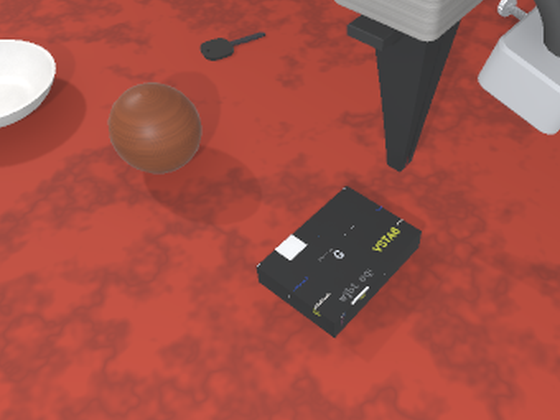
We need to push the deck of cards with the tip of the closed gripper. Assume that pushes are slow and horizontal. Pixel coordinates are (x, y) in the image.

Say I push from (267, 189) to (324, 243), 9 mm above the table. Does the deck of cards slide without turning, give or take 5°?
Yes.
